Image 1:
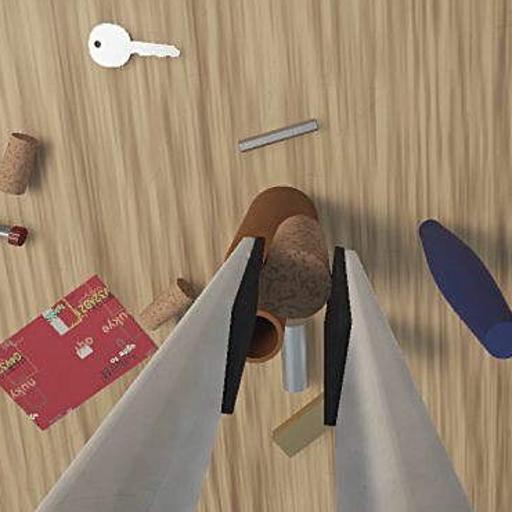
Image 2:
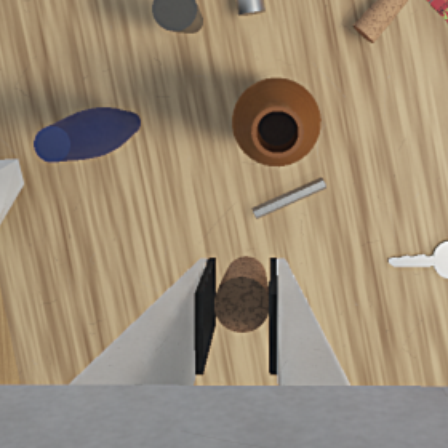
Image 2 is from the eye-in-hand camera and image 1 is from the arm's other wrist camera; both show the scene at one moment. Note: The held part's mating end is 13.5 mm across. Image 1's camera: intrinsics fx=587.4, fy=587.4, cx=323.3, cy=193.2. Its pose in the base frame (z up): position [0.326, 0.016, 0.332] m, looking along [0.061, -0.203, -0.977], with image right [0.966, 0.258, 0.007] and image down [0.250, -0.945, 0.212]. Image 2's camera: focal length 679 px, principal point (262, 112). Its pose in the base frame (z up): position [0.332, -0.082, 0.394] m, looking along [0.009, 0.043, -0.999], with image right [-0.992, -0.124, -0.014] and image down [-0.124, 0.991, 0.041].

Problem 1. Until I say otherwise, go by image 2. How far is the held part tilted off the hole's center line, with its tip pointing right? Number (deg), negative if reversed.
0

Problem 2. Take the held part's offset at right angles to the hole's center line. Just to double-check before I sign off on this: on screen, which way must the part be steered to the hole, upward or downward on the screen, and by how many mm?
Upward, 40.8 mm

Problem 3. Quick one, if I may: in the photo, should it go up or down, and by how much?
Up, 40.8 mm

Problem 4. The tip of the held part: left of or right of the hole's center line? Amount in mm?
9.5 mm left

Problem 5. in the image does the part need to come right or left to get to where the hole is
right
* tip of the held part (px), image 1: (300, 239)
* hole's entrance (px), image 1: (254, 337)
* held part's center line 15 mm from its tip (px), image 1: (297, 261)
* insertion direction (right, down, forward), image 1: [-0.01, -0.21, 0.98]
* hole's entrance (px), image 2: (277, 132)
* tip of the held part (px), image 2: (246, 276)
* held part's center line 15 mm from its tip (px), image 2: (244, 290)
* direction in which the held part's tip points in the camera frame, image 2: [0.01, -0.01, 1.00]
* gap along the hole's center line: 28.1 mm
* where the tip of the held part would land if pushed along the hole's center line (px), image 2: (249, 252)
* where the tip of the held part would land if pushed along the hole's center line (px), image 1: (303, 211)
